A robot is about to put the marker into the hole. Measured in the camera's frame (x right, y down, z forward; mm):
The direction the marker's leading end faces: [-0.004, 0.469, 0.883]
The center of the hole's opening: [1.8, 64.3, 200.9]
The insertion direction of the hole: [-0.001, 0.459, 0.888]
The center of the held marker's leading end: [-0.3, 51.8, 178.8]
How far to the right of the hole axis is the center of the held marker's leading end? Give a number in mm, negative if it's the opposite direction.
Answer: -2

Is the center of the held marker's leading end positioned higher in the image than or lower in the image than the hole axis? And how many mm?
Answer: 1 mm higher

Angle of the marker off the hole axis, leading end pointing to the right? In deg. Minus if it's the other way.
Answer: 0

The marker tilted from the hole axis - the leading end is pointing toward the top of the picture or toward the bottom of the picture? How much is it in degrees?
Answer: 1 deg down
